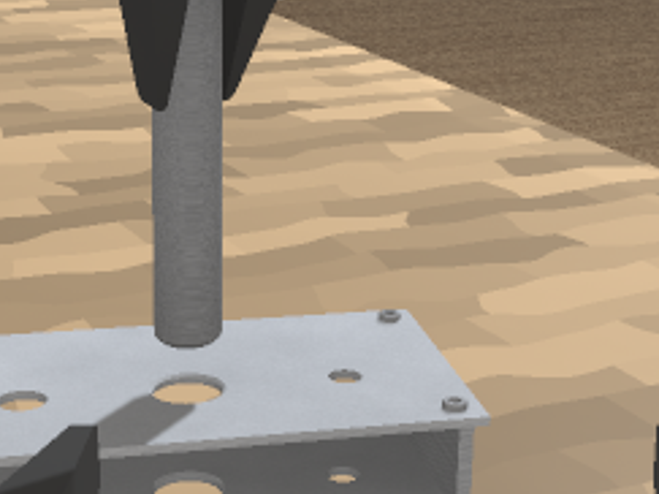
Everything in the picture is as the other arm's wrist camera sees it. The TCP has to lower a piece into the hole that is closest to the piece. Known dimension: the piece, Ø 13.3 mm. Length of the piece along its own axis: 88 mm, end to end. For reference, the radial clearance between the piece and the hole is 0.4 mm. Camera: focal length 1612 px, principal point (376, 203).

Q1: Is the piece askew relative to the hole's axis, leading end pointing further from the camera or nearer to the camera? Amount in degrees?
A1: 0 degrees

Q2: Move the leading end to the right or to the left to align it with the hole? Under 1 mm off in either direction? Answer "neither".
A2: neither

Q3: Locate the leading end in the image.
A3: (187, 338)

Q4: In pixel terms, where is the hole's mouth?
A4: (187, 388)

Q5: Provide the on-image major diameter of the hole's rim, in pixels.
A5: 71 px

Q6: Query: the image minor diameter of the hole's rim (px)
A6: 28 px

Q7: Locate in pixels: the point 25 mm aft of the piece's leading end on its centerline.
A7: (187, 218)

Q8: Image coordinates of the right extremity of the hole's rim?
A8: (222, 387)

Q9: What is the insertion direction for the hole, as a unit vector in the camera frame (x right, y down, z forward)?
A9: [-0.03, 0.96, 0.29]

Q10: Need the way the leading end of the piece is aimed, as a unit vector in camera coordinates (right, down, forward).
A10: [-0.03, 0.96, 0.29]

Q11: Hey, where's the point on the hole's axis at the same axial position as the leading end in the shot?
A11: (187, 338)

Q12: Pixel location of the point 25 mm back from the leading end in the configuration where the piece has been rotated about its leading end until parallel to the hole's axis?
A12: (187, 218)

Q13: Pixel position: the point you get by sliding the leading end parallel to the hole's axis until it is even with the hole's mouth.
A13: (188, 388)
